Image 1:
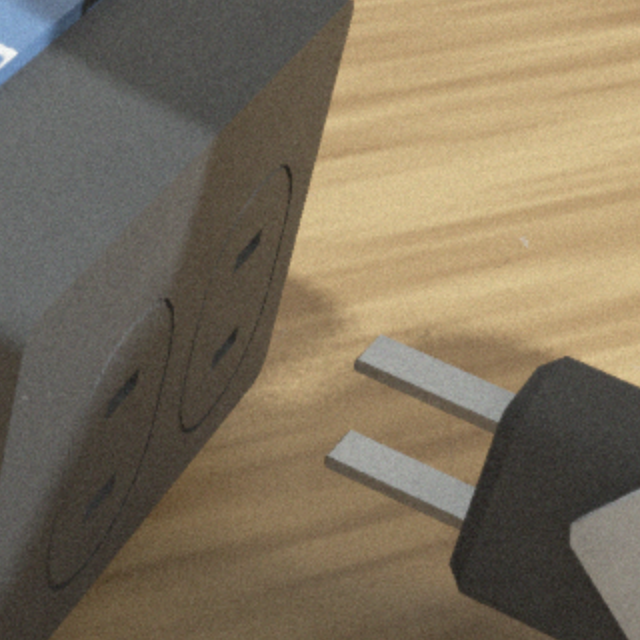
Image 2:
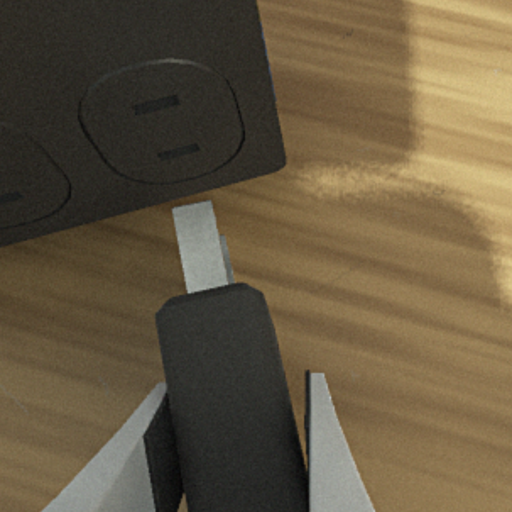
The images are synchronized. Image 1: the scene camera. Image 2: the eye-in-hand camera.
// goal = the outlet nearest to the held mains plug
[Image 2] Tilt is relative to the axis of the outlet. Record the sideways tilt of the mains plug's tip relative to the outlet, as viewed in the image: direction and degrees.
Right, 3°

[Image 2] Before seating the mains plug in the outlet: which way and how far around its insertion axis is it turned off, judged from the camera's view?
clockwise 2°

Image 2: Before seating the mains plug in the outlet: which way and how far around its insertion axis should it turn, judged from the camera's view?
counterclockwise 2°

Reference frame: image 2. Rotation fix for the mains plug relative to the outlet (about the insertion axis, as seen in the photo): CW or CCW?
CCW

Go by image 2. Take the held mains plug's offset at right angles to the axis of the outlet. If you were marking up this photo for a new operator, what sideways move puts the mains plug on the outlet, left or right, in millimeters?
Left, 1.4 mm

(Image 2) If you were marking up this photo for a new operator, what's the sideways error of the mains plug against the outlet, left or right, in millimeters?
Right, 1.4 mm

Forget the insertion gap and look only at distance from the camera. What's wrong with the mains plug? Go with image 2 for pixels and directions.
Too far from the camera.

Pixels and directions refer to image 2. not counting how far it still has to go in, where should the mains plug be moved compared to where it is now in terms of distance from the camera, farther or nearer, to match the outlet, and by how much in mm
nearer, 6.6 mm

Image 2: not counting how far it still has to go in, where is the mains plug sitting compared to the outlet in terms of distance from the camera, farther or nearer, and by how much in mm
farther, 6.6 mm
